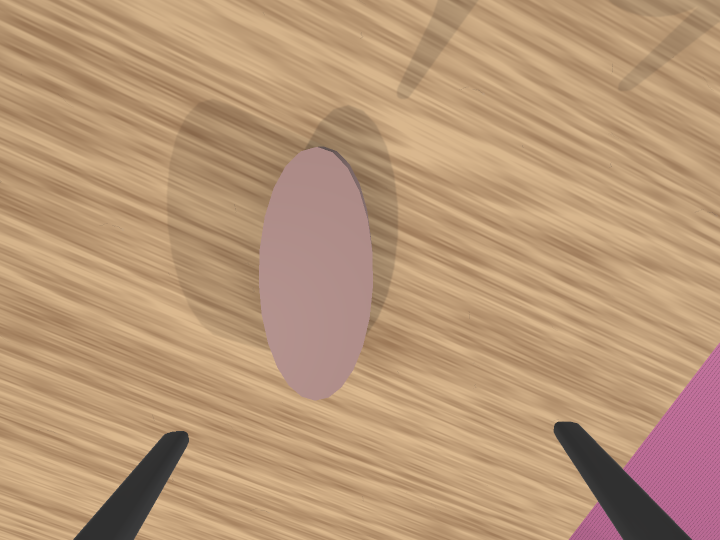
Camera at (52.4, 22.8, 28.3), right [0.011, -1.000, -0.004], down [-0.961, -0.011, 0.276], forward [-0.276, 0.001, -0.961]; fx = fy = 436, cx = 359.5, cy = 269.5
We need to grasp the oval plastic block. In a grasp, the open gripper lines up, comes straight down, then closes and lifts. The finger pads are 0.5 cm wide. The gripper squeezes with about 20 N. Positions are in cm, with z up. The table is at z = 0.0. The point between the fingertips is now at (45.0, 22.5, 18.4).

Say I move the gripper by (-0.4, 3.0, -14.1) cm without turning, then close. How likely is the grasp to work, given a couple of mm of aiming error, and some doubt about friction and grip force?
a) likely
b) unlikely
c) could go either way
c

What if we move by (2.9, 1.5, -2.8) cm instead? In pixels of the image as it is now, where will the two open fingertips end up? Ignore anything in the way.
(167, 300) and (480, 291)

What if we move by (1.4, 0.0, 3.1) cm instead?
(120, 480) and (632, 468)

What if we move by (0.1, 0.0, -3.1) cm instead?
(223, 374) and (514, 366)
